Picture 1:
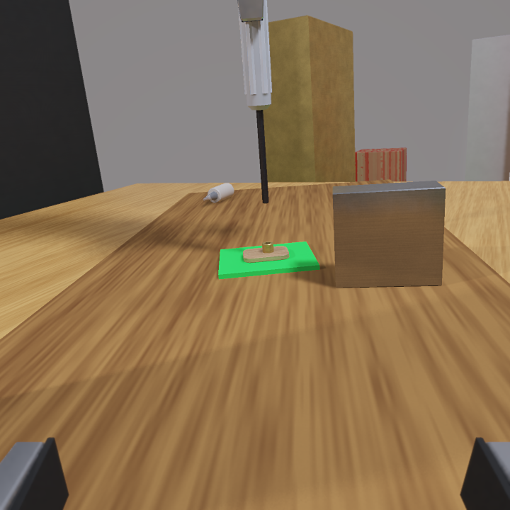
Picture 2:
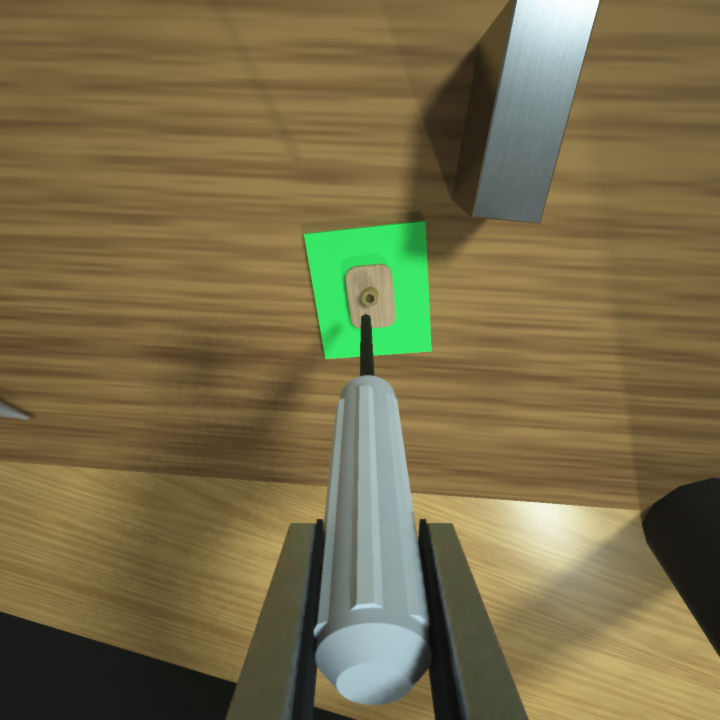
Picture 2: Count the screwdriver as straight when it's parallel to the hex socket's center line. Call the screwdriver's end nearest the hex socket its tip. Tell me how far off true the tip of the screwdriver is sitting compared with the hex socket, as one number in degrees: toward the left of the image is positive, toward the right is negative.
4°
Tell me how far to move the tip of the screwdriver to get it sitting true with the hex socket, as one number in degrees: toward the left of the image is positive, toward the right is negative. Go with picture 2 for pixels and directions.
-4°
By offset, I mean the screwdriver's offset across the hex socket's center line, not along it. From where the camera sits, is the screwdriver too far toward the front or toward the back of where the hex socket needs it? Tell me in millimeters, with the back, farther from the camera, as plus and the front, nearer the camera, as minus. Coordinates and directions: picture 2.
-0.9 mm
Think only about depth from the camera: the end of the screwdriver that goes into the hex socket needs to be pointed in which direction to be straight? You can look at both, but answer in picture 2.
Toward the camera
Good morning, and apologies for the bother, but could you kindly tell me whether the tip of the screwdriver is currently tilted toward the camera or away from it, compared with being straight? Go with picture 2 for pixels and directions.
Away
